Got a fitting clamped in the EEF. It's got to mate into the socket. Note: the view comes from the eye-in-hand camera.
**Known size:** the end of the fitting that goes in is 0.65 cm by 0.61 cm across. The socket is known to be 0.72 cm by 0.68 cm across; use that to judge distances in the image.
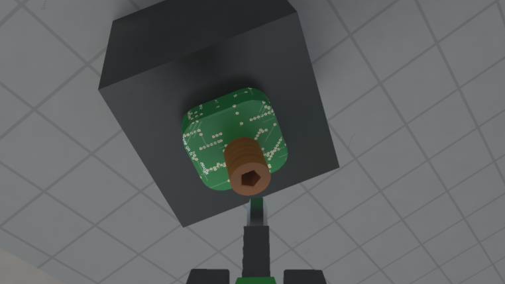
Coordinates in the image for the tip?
(257,203)
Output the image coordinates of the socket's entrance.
(250,179)
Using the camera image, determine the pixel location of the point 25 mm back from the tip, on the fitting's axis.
(256,265)
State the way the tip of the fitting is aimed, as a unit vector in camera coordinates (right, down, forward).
[0.00, -0.58, 0.81]
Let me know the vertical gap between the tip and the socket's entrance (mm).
12.6 mm
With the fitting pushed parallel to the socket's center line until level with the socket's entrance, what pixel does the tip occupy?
(250,179)
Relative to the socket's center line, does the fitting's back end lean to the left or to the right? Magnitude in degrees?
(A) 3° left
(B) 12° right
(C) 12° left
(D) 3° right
C
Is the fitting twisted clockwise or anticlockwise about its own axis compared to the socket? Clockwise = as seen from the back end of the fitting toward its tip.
Clockwise
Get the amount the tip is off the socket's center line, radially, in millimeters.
0.3 mm
